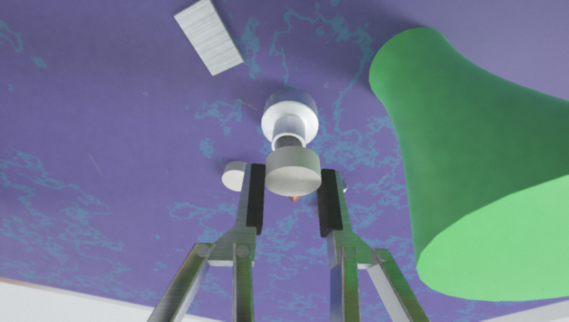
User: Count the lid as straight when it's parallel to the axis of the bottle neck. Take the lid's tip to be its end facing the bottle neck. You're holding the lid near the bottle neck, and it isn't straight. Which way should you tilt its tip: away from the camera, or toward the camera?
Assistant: away
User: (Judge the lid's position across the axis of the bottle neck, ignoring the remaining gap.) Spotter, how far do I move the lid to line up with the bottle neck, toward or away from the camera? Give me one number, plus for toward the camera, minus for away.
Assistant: -10.6 mm
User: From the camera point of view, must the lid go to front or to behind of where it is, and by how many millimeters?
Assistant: To behind, 10.6 mm
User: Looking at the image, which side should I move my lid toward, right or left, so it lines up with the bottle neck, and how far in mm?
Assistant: Left, 3.1 mm
